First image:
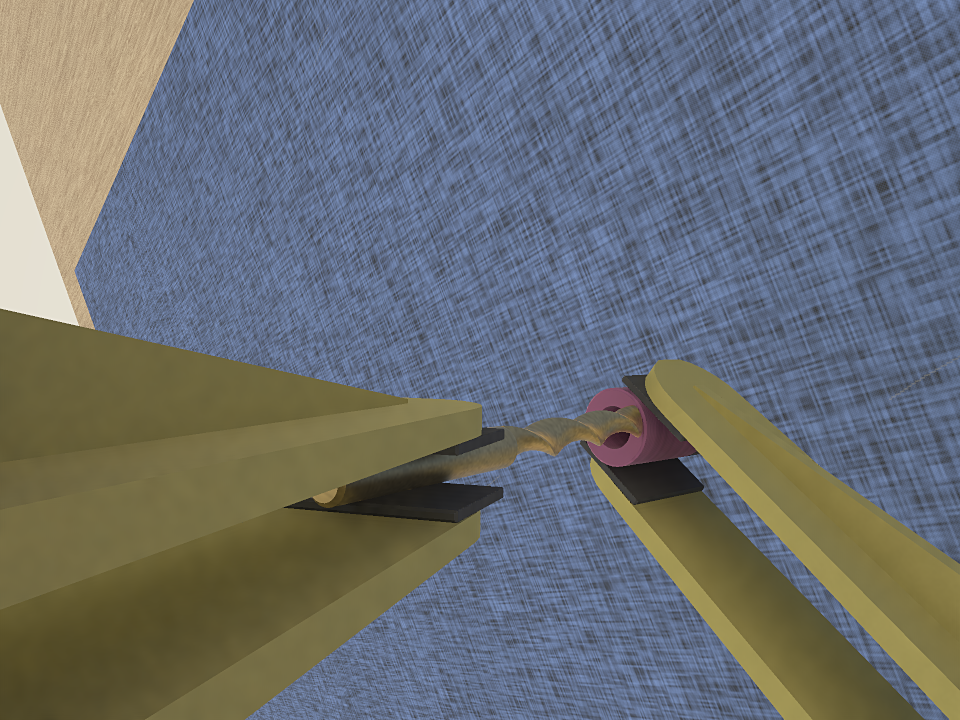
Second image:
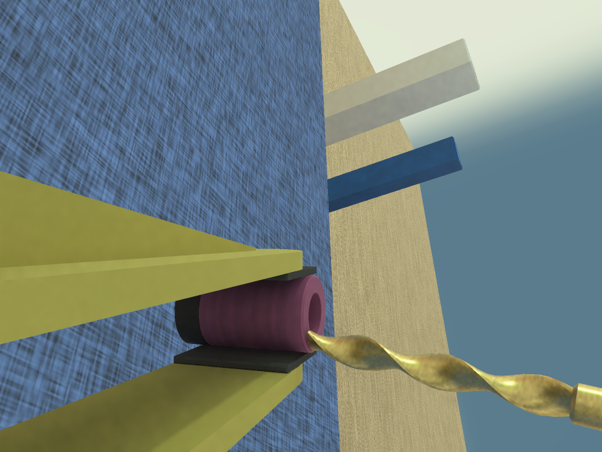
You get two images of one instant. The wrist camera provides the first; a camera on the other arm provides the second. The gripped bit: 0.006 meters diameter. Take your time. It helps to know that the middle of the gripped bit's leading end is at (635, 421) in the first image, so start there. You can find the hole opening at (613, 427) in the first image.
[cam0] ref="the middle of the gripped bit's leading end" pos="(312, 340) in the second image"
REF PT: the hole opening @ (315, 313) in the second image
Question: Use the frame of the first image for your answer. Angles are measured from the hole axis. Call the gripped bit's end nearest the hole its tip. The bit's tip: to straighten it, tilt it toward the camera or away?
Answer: Toward, by 11°.

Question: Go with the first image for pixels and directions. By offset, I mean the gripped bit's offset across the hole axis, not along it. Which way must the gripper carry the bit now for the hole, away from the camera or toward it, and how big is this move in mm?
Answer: Away from the camera, 5.5 mm.

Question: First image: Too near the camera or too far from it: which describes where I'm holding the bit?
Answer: Too near the camera.

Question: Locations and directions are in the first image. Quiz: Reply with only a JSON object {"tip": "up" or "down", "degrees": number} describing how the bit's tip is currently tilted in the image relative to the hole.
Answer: {"tip": "up", "degrees": 2}

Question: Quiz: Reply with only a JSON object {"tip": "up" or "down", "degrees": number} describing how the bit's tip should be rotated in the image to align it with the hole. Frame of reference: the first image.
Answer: {"tip": "down", "degrees": 2}
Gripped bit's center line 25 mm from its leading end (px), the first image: (567, 434)
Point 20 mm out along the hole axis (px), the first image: (540, 435)
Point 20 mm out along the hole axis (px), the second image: (421, 319)
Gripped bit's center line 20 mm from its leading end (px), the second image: (416, 365)
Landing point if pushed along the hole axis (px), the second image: (309, 340)
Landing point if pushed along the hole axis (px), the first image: (636, 421)

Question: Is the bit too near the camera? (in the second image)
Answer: Yes

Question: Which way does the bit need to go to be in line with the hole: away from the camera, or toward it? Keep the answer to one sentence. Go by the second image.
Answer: It needs to go away from the camera.
